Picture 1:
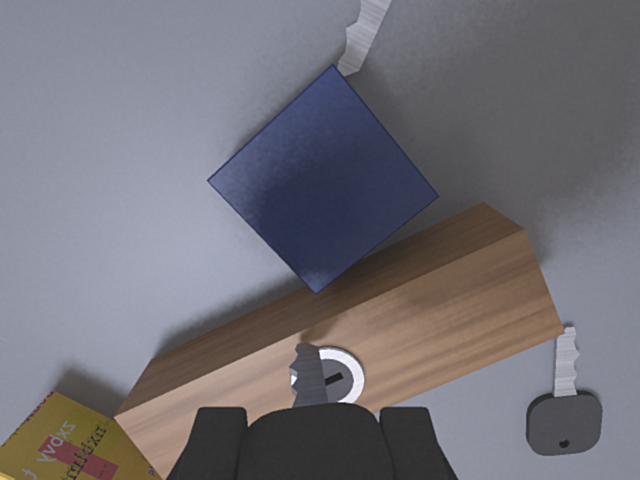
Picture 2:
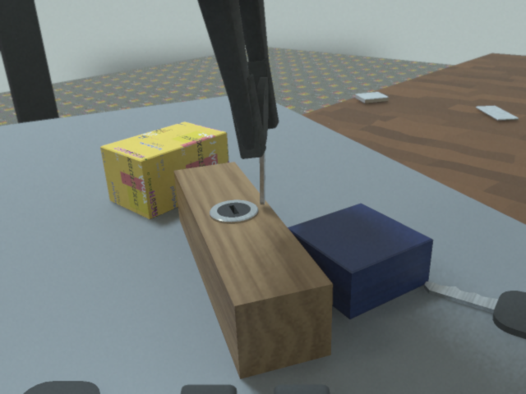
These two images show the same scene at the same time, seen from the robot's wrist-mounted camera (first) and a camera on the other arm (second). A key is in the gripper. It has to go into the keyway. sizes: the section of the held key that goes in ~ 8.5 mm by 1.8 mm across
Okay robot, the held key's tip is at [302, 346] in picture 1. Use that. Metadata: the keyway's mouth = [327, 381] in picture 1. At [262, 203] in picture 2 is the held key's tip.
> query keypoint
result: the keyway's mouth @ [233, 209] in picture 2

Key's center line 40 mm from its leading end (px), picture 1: [313, 454]
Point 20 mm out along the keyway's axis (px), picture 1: [328, 433]
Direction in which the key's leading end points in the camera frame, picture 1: [-0.09, -0.26, 0.96]
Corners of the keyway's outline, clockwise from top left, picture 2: [228, 206], [233, 205], [239, 213], [233, 214]
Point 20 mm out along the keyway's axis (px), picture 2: [230, 165]
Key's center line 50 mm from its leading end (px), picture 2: [262, 91]
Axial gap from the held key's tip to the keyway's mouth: 0.3 mm
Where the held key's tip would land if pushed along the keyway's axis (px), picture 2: [262, 203]
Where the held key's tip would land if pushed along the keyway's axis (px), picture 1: [302, 345]

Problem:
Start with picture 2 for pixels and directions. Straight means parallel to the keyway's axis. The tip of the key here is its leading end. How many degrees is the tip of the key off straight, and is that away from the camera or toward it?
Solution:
6°, away from the camera

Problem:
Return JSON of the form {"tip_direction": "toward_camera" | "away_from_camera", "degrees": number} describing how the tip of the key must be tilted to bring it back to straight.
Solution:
{"tip_direction": "toward_camera", "degrees": 6}

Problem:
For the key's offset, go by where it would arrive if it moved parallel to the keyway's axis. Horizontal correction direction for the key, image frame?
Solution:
left

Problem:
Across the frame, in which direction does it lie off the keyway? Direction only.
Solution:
right

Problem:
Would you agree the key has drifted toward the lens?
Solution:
No

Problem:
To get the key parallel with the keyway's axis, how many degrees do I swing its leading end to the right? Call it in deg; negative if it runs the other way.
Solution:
+2

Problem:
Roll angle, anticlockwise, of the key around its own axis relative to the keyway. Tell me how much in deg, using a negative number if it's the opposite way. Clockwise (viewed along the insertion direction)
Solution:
-22

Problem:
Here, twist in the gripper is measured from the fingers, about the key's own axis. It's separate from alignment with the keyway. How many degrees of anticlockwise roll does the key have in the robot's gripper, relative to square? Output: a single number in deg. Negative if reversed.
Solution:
+5
